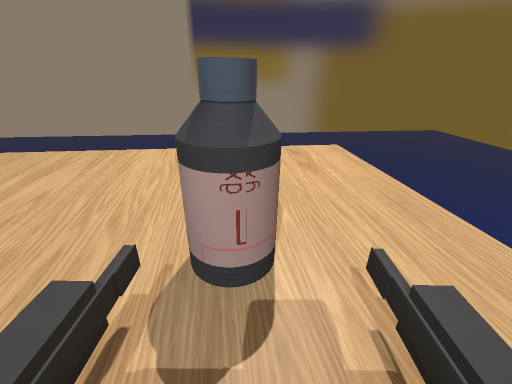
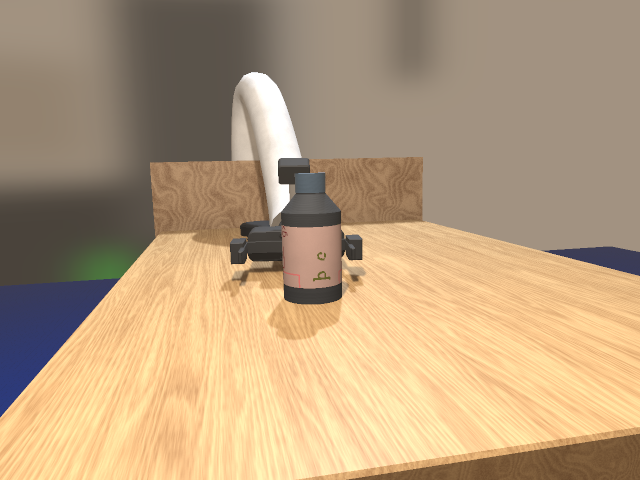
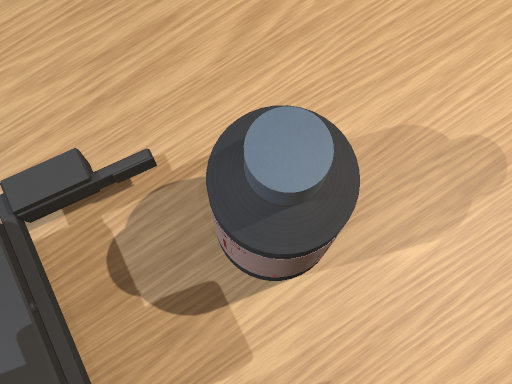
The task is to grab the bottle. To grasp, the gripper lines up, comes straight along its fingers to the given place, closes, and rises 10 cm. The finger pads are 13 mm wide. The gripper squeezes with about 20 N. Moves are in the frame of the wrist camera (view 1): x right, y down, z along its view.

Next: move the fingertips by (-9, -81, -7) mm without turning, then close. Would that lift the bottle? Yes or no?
No
